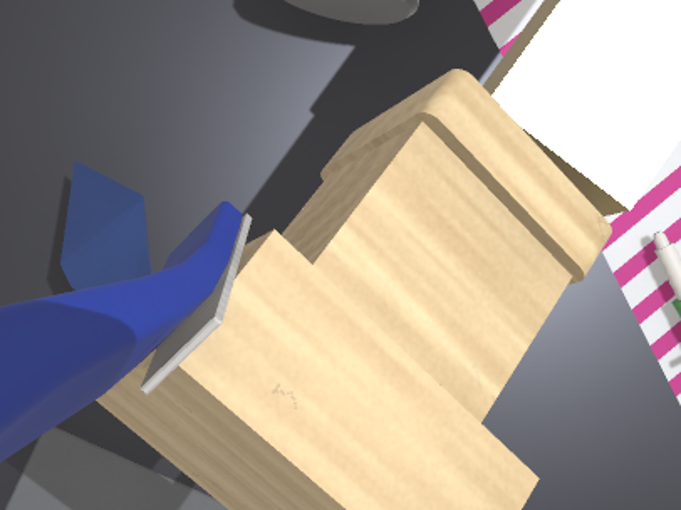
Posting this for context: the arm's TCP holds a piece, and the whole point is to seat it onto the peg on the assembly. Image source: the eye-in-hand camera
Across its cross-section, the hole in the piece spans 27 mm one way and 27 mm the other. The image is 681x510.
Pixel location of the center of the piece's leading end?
[474, 180]

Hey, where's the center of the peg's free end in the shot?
[533, 168]

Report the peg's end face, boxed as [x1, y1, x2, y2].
[449, 101, 630, 224]

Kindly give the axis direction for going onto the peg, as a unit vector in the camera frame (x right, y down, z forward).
[0.58, -0.81, 0.04]

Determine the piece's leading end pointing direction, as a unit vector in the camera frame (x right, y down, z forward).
[0.54, -0.75, 0.39]

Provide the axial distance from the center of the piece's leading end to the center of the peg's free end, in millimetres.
7.5 mm

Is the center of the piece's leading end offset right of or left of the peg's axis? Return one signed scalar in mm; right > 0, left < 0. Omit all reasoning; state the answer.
-6.0

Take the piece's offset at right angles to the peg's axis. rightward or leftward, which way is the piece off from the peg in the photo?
leftward

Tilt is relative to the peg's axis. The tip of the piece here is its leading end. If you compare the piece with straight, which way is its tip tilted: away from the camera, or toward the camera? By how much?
Away from the camera, 20 degrees

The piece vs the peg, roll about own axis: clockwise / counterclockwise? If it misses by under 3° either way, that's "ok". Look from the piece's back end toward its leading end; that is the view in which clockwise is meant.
clockwise

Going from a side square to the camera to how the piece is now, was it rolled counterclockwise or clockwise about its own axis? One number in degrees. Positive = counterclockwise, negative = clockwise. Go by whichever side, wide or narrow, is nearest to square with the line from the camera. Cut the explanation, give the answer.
-19

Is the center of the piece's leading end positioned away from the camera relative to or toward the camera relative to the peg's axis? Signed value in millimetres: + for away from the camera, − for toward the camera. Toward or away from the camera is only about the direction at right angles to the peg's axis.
-3.6

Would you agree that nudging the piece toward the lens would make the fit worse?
Yes
